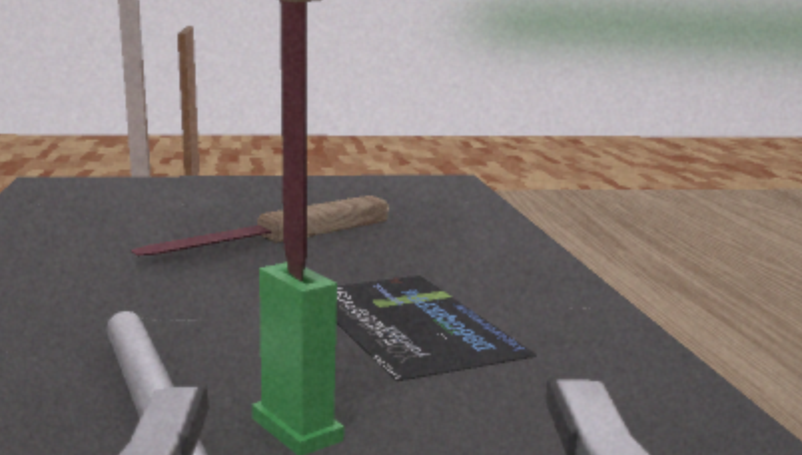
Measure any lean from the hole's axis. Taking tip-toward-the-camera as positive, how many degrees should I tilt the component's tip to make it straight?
5 degrees
